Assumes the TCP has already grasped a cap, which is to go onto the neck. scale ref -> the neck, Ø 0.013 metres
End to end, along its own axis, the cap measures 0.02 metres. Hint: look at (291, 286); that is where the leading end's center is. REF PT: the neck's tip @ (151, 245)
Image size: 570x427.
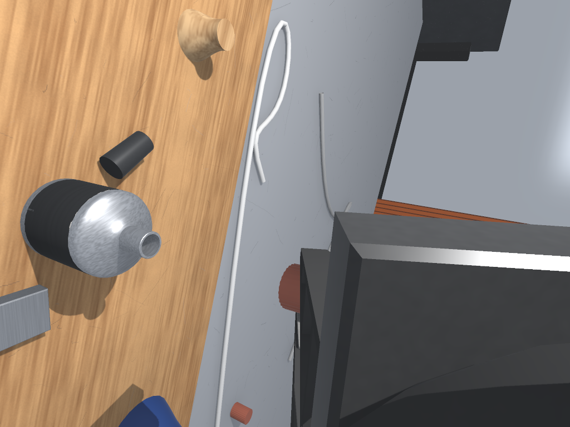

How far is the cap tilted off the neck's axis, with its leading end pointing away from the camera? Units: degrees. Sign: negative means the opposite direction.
+7.8

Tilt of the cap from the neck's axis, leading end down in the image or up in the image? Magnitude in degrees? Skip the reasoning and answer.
Down, 2.7 degrees

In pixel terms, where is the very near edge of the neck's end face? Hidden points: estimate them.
(140, 242)

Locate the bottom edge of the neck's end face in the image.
(145, 258)

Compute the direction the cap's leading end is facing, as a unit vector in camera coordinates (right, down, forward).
[-0.84, -0.10, 0.53]

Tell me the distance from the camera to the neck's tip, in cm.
17.4 cm

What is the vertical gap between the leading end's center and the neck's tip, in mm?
72.8 mm

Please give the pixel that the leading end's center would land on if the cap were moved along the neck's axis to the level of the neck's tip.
(150, 242)
